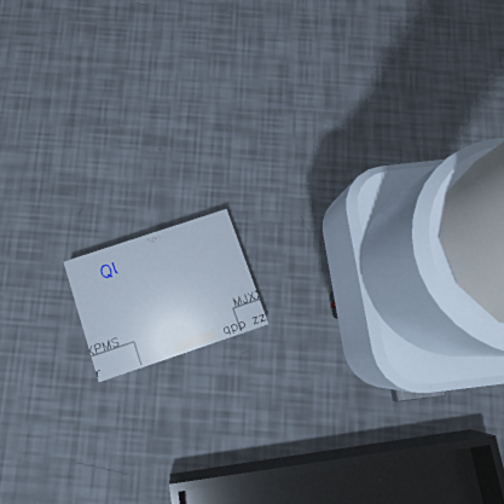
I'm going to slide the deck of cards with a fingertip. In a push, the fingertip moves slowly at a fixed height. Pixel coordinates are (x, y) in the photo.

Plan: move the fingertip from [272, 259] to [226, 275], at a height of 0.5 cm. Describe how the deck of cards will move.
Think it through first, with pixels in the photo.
In the photo, it goes mostly left.
The center of mass is at [165, 294].
The push's line passes through the center of mass.
Pushing left, through the center of mass, slides it with almost no turn.
Answer: It slides along with almost no turn.
